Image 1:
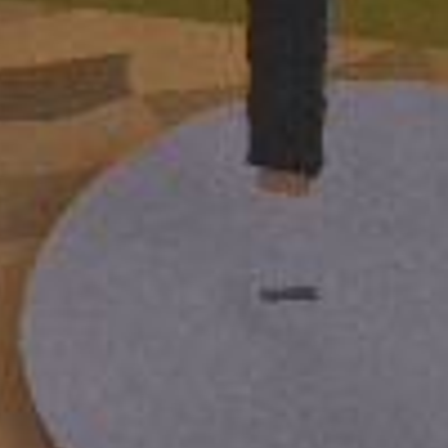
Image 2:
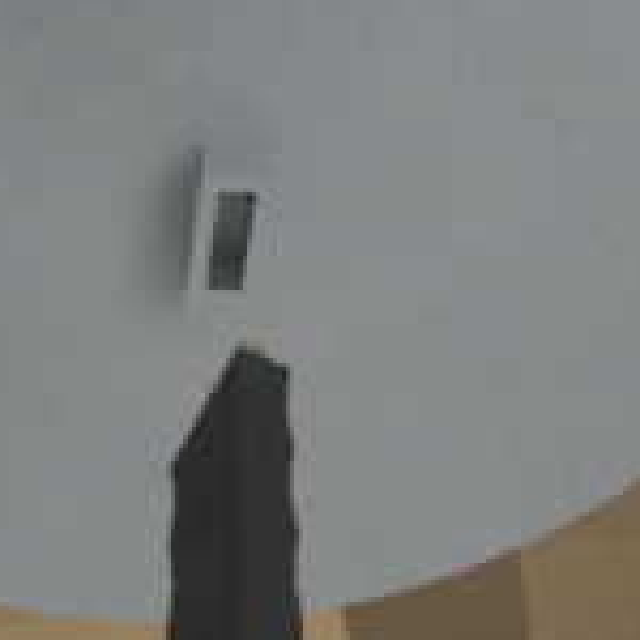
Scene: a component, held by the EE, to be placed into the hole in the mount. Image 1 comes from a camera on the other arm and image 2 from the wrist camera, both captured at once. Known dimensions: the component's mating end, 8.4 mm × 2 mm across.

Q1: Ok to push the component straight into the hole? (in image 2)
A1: No. Swing the component's rear end 3° right and 5° away from the camera, pivoting on its leading end. Turn it 20° counterclockwise, as seen from its rear end. Shift the component 1.6 mm right and 1.0 mm away from the camera. Then push it straight in.
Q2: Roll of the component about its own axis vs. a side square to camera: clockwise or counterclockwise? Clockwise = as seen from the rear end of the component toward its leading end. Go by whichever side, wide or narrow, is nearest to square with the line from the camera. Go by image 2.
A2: Clockwise
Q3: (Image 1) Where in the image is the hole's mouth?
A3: (288, 294)
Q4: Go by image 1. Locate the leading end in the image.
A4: (285, 190)
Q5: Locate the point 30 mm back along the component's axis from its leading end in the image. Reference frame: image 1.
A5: (287, 23)
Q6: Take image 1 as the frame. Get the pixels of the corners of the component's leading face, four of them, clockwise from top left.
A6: (263, 181), (310, 191), (307, 198), (259, 188)
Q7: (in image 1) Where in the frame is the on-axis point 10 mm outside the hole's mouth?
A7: (285, 251)
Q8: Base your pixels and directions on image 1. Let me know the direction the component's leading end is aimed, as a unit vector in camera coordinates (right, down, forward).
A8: [-0.04, 0.70, 0.71]
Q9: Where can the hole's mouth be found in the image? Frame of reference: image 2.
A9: (230, 242)
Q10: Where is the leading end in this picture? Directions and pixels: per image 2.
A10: (228, 383)
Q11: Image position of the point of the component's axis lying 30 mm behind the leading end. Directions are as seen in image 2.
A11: (231, 615)
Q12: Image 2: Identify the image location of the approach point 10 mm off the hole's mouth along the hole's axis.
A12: (239, 307)
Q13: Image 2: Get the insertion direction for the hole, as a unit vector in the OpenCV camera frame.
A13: [-0.01, -0.67, 0.74]
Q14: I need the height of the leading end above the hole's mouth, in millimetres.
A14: 21.6 mm
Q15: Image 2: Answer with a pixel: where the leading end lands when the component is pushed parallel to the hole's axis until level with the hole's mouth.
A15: (210, 234)
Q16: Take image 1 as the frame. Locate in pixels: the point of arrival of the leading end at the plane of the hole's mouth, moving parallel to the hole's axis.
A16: (291, 286)
